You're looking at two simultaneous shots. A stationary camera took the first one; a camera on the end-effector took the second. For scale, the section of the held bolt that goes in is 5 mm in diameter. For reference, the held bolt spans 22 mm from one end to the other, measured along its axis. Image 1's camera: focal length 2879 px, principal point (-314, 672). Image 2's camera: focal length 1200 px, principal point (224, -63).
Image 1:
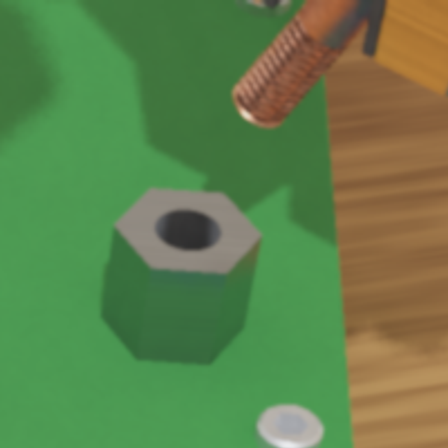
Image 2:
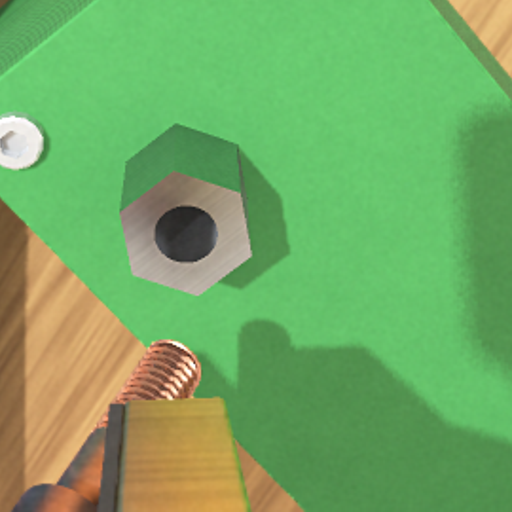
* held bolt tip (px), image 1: (257, 105)
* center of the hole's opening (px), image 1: (188, 230)
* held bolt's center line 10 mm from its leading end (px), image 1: (324, 27)
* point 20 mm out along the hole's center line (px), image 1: (222, 29)
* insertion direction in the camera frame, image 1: [-0.01, 0.68, 0.73]
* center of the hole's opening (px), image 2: (186, 234)
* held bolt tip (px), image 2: (175, 363)
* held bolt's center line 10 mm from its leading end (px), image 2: (118, 451)
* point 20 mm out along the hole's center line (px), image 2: (183, 373)
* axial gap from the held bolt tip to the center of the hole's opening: 10 mm
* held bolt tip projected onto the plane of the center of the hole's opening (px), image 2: (177, 294)
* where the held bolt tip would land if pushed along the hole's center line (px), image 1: (239, 204)
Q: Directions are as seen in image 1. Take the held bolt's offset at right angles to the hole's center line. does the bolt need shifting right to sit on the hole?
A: no
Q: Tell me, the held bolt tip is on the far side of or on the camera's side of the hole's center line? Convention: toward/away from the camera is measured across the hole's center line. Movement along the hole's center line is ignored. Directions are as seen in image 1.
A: far side
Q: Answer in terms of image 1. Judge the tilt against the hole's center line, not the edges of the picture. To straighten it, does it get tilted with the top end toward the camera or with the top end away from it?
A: Top away
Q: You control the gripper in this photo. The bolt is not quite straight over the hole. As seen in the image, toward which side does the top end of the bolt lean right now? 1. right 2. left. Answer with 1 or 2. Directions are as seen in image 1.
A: 1
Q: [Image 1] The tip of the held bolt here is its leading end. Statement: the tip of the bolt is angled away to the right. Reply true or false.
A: false
